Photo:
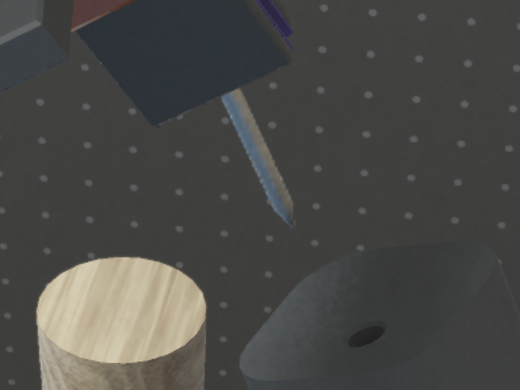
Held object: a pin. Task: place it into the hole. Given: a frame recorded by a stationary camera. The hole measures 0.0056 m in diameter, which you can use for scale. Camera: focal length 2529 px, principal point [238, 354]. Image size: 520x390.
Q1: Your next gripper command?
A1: Swing the pin's rear end 16° away from the camera, pivoting on its tip. Move the pin 3.3 mm right and 1.4 mm toward the camera. Then slide it straight in.
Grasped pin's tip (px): [293, 227]
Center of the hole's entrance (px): [364, 334]
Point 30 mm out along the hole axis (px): [287, 151]
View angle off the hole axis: 64°
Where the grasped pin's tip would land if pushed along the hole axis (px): [341, 339]
